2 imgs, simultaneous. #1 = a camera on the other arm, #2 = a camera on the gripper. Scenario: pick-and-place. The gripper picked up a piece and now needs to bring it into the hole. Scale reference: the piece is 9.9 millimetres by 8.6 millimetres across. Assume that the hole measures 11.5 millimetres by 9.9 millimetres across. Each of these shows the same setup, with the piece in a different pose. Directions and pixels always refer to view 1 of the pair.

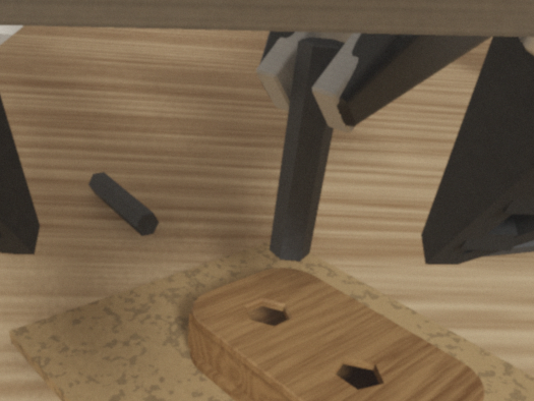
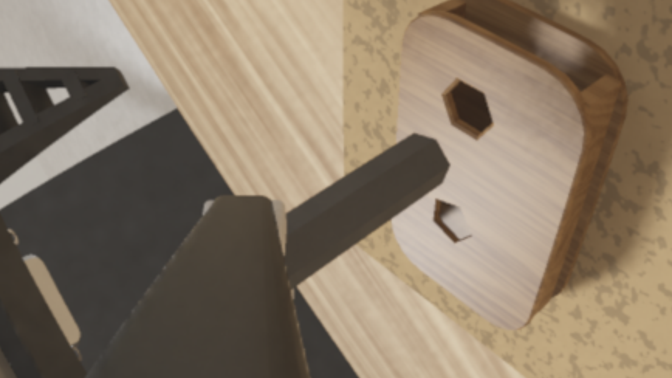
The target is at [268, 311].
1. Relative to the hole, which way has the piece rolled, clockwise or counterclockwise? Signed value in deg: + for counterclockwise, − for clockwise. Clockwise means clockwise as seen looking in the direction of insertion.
17

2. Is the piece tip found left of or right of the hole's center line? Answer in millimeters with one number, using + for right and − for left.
2.9

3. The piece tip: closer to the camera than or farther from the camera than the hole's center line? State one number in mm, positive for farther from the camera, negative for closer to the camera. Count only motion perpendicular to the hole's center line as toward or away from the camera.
3.5

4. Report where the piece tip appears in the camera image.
[289, 253]

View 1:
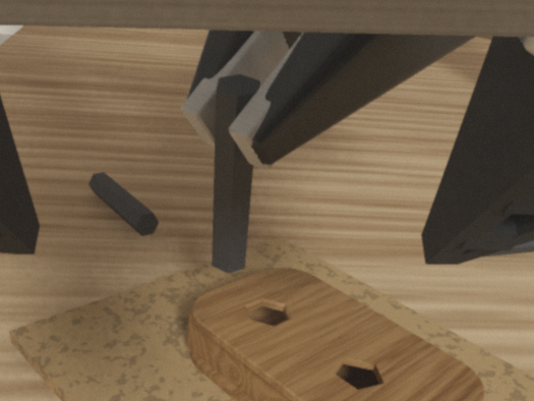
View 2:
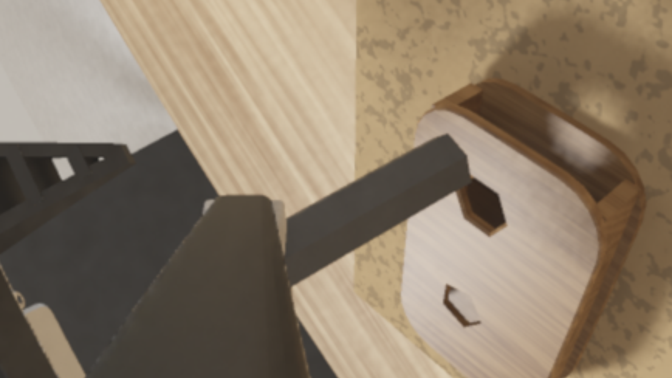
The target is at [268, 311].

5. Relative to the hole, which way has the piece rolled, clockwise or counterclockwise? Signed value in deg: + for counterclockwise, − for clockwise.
-14

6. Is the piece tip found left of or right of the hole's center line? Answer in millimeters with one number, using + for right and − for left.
-11.6

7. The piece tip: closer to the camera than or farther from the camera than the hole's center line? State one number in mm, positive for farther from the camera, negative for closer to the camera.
9.2

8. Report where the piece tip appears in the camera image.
[228, 262]

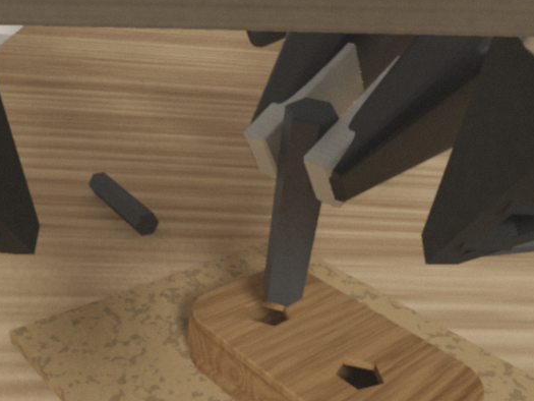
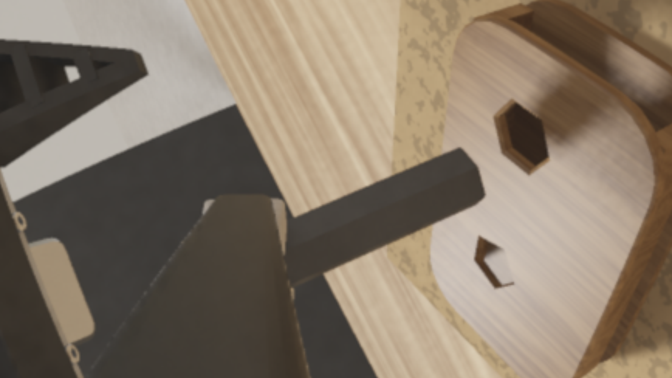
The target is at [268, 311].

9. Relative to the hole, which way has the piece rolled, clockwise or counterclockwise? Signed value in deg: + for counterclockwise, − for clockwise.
0

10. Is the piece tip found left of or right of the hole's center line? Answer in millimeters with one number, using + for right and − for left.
2.7

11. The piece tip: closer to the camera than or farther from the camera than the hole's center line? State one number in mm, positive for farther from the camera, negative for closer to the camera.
-4.2

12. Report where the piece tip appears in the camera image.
[282, 293]
